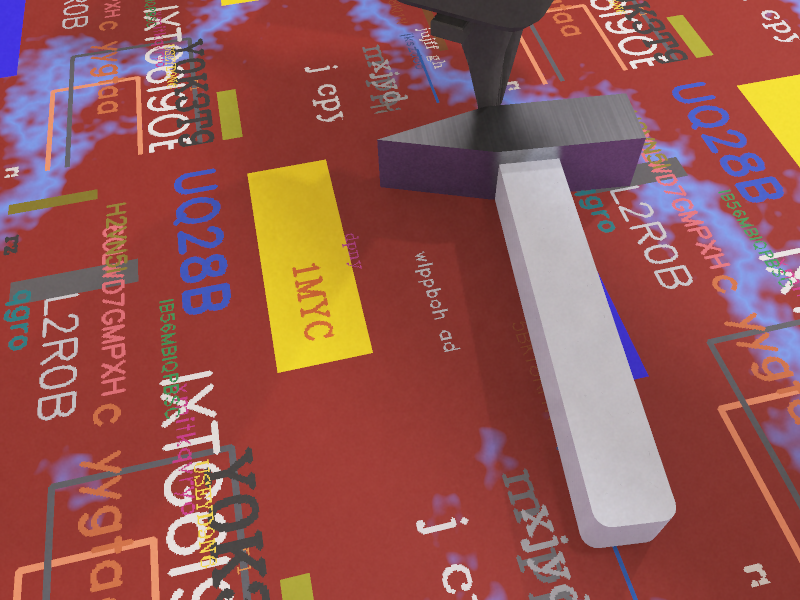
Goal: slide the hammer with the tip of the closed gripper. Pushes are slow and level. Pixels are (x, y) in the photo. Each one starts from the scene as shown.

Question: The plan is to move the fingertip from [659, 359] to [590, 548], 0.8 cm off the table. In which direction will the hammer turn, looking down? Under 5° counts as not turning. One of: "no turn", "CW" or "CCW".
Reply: CW

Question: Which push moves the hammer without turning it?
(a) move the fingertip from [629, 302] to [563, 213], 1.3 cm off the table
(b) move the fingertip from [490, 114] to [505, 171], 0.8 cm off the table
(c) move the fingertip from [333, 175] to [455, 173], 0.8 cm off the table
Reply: (c)

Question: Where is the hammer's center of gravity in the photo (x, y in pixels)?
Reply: [531, 162]

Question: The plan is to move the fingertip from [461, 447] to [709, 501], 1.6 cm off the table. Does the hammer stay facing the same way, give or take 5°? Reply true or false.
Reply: false

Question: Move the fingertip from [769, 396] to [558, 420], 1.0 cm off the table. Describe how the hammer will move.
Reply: It slides, and turns clockwise by about 15° (seen from above).

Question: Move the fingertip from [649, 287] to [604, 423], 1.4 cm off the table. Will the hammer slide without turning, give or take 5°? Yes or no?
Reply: No

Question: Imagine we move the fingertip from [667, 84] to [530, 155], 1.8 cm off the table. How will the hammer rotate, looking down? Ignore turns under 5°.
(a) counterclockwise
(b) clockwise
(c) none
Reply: c

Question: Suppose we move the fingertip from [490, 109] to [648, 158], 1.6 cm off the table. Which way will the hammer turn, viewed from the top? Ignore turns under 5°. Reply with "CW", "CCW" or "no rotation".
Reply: CW

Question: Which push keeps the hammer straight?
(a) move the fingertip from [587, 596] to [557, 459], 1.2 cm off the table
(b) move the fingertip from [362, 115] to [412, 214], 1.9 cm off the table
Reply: (a)
